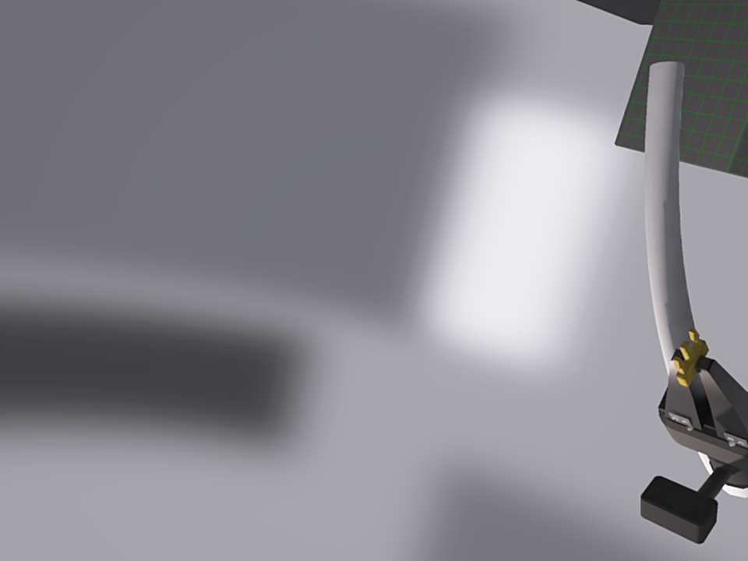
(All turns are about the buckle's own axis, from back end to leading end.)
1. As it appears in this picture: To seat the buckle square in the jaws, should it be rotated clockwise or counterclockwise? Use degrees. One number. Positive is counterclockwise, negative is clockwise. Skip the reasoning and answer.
5
